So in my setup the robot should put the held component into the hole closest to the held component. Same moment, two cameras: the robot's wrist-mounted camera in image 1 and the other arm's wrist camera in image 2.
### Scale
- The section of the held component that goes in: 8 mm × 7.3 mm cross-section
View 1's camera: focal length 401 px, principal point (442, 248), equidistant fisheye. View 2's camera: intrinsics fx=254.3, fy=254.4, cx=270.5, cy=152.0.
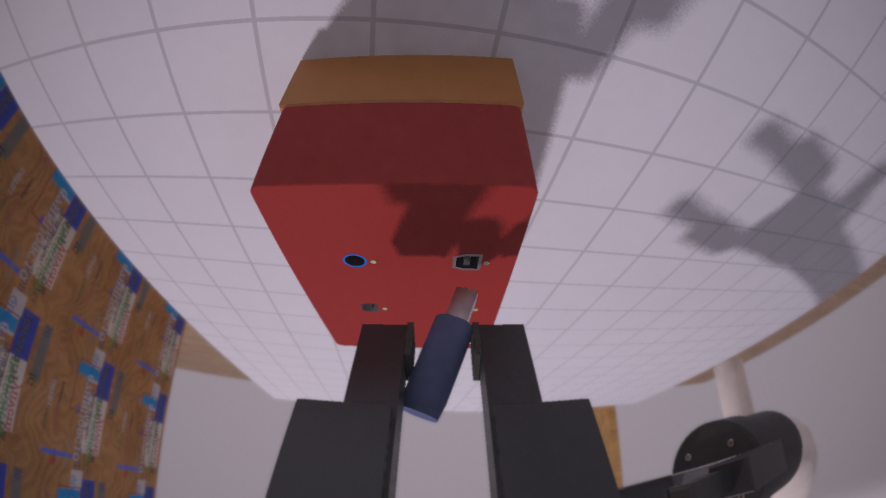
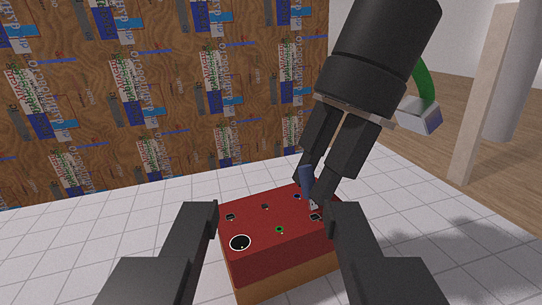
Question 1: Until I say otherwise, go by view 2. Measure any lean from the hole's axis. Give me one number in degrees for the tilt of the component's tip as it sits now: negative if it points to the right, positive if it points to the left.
-11°
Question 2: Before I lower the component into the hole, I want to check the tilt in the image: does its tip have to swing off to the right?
No
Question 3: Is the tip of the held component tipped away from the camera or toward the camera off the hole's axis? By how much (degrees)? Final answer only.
toward, 18 degrees
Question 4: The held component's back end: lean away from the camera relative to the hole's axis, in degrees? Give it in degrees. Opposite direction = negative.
18
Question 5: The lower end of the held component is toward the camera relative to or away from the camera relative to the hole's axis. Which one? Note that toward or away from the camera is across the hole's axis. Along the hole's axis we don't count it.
toward
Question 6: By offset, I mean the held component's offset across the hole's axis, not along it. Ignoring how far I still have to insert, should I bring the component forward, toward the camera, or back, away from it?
I should bring it back.
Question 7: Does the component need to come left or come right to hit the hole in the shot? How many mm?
Right, 2 mm
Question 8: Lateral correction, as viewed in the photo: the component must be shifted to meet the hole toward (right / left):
Right
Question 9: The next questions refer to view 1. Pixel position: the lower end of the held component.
(466, 293)
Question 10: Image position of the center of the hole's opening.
(467, 262)
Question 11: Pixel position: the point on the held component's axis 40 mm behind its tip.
(422, 404)
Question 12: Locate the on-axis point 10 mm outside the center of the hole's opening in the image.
(468, 288)
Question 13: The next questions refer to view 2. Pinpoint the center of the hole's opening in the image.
(314, 216)
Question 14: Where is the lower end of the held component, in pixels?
(313, 208)
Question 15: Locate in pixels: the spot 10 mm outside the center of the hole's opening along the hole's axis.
(314, 208)
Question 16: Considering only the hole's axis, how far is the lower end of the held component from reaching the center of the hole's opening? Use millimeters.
11 mm
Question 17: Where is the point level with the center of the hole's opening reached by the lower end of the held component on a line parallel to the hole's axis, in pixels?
(312, 217)
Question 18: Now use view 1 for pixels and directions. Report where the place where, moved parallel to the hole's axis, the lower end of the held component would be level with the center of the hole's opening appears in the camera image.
(466, 265)
